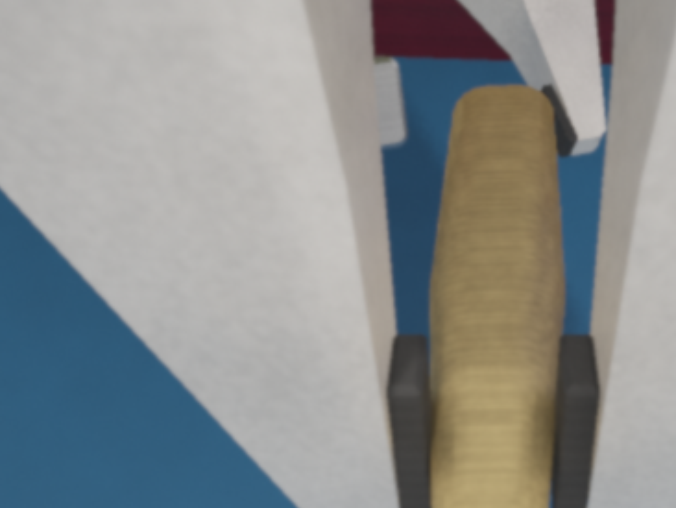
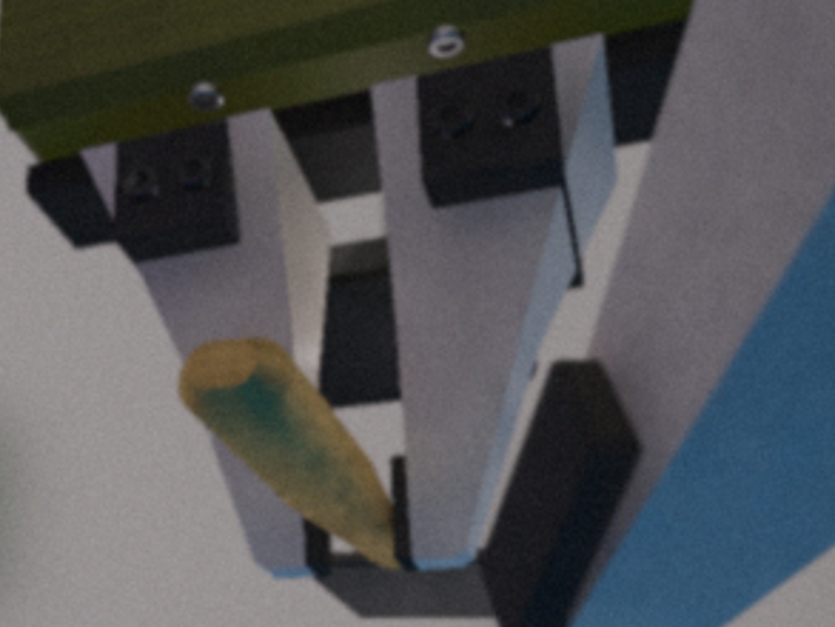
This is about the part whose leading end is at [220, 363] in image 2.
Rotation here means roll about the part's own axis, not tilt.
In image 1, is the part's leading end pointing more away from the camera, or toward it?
Away
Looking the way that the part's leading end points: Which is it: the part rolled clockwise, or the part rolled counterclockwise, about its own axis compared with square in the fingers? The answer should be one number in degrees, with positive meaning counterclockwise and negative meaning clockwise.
3
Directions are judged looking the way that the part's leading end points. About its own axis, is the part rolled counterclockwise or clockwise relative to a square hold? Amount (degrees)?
Counterclockwise, 3°
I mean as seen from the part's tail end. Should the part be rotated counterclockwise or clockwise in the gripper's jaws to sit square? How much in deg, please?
Clockwise, 3°
